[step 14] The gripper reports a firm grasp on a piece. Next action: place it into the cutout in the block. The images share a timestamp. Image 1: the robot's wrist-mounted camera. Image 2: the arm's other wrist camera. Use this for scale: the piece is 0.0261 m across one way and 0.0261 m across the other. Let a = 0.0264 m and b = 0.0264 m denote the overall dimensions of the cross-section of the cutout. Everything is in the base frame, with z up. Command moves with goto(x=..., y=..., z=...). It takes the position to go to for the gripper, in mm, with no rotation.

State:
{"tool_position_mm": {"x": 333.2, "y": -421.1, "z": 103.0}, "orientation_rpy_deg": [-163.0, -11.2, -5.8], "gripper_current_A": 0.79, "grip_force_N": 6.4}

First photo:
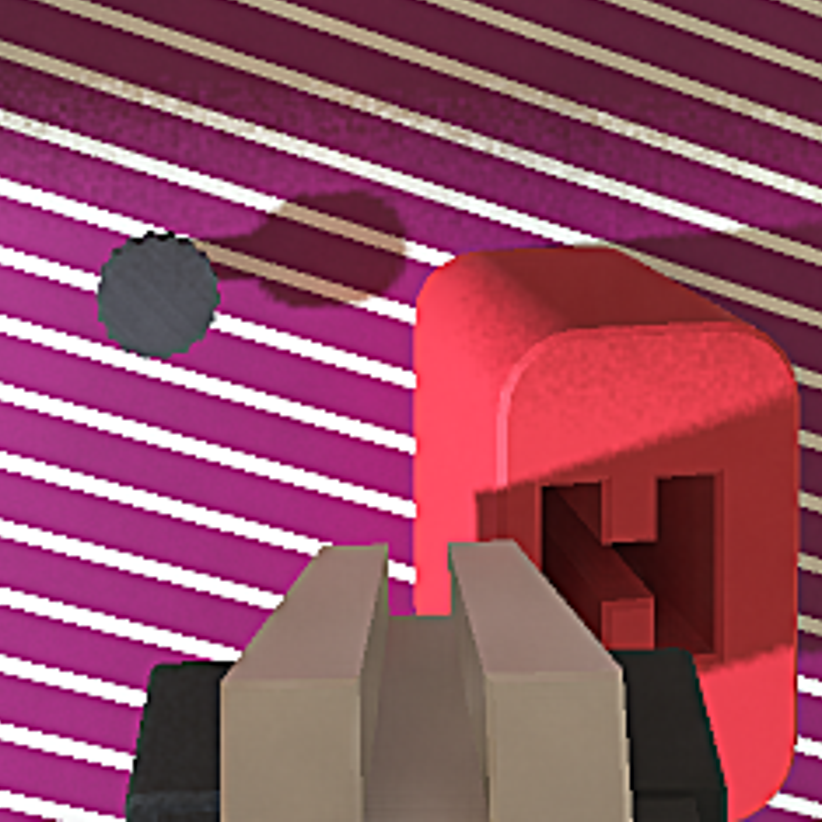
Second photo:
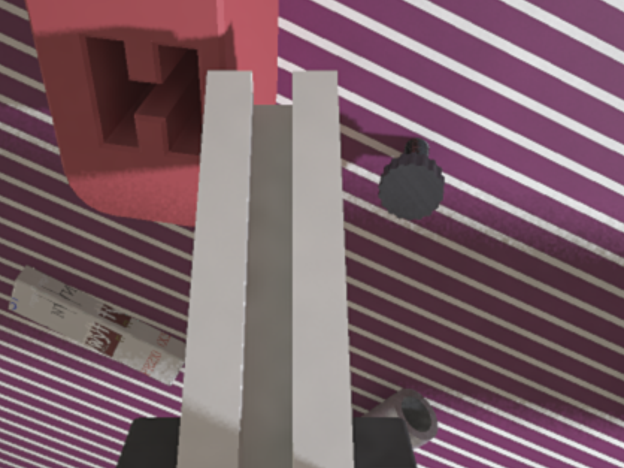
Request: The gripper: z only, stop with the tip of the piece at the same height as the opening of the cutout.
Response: goto(x=333.2, y=-421.1, z=95.0)
